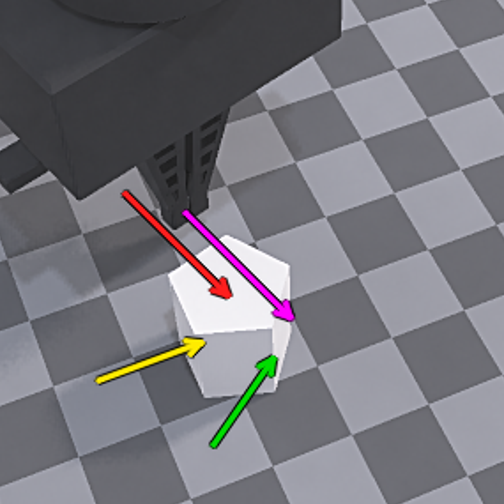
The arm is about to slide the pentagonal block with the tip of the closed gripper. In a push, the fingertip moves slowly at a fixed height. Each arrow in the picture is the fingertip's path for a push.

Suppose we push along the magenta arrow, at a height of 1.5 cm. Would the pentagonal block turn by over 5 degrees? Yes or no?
Yes
